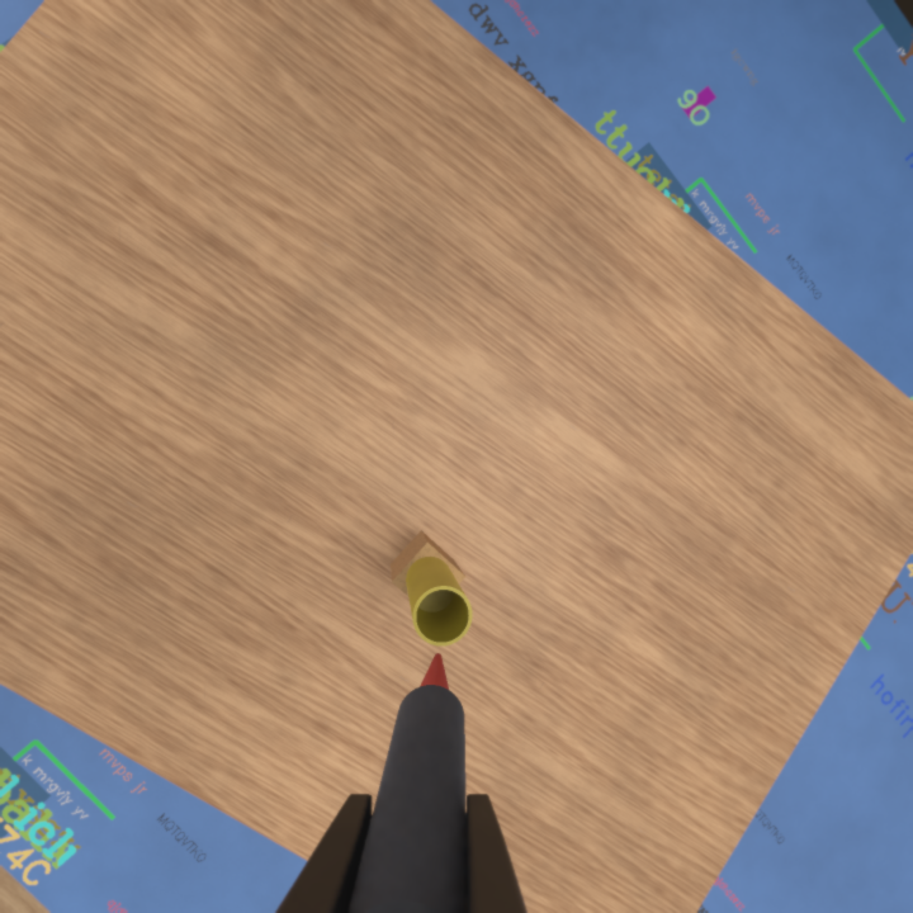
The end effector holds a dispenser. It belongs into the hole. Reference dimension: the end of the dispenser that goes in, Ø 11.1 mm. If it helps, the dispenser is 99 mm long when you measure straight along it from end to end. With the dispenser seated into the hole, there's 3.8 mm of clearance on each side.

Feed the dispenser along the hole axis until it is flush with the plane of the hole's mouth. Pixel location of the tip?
[431, 631]
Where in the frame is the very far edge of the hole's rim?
[450, 640]
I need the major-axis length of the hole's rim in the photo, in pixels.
54 px
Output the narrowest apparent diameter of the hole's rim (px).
51 px
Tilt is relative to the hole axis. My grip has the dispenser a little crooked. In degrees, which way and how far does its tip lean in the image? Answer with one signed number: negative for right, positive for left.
-8°
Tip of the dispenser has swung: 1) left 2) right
2
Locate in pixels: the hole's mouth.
[442, 616]
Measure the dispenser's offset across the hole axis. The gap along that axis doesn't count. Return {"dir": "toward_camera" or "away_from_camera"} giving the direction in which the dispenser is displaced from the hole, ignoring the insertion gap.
{"dir": "away_from_camera"}
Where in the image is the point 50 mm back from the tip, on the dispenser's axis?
[427, 746]
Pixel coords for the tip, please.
[438, 656]
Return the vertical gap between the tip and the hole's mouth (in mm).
23.5 mm
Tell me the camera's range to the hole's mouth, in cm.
19.3 cm
